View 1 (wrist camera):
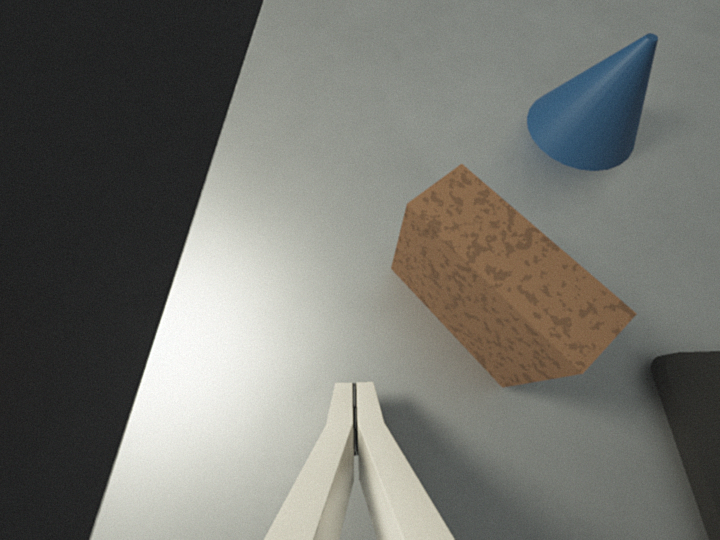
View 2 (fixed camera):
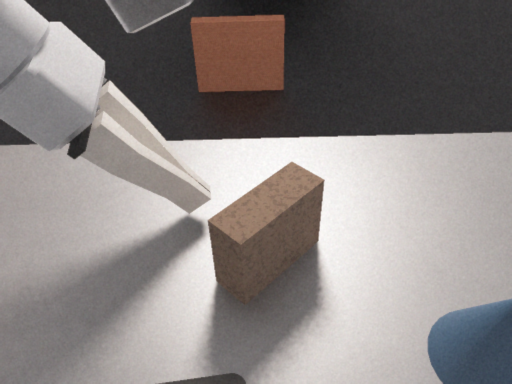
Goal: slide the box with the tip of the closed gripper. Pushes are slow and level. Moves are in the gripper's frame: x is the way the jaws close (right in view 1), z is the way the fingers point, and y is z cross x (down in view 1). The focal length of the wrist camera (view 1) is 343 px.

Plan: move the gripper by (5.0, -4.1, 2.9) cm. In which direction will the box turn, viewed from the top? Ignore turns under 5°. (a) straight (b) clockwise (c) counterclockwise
b

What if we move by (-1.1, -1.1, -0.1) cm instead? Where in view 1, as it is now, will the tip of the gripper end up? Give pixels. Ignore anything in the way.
(329, 385)
